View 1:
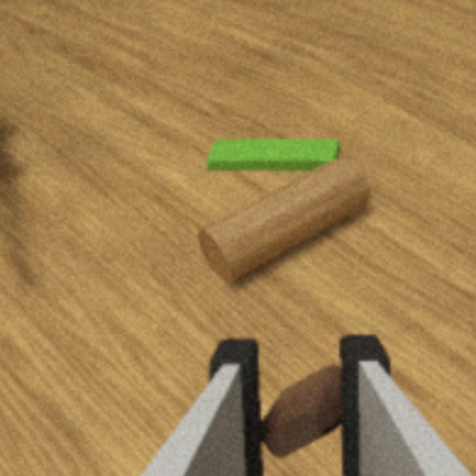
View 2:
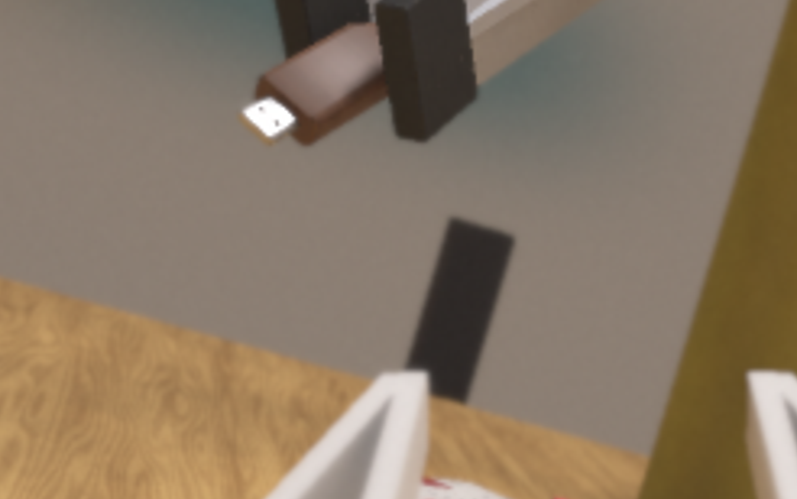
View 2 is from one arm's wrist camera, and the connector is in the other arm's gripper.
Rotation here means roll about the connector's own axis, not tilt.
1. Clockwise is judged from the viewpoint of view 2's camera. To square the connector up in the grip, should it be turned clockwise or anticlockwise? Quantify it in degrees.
anticlockwise, 29 deg
